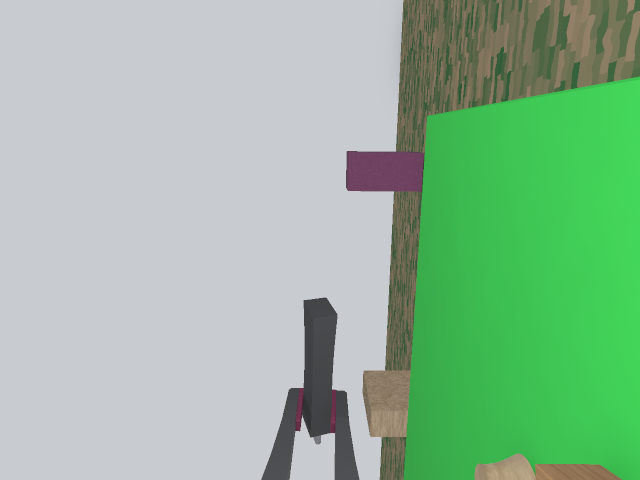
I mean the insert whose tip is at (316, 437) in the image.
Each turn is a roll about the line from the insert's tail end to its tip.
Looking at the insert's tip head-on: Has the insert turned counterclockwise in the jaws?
no
